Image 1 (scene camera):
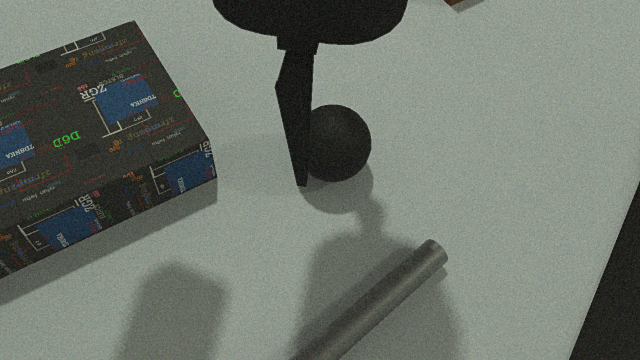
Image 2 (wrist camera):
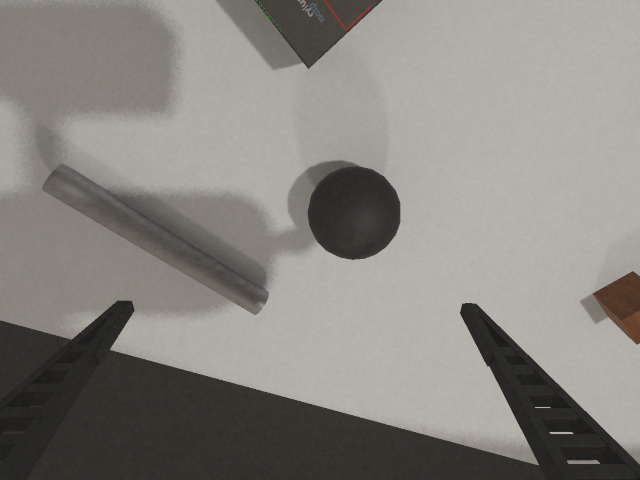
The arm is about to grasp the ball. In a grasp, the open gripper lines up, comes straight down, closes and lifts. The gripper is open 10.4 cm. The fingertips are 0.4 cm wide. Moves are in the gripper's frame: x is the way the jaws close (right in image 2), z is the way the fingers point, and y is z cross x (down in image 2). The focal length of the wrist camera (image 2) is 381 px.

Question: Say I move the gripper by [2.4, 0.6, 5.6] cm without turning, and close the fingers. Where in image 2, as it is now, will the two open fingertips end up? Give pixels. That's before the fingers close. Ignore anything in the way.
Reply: [240, 238] and [467, 240]

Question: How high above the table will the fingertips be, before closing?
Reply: 4.5 cm

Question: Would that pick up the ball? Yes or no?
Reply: No

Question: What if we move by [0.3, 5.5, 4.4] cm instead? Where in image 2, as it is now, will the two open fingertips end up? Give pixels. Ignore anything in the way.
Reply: [200, 337] and [413, 338]

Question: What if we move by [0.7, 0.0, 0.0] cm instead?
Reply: [154, 305] and [480, 308]

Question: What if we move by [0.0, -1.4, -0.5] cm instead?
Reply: [116, 278] and [475, 281]

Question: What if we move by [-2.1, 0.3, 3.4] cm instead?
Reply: [116, 257] and [377, 260]

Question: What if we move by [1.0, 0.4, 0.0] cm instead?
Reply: [169, 315] and [489, 318]

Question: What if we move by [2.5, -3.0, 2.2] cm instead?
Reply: [217, 191] and [528, 195]

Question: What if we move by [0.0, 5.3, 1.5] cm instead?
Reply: [175, 384] and [423, 385]

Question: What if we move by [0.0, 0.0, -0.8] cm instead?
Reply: [122, 322] and [469, 324]
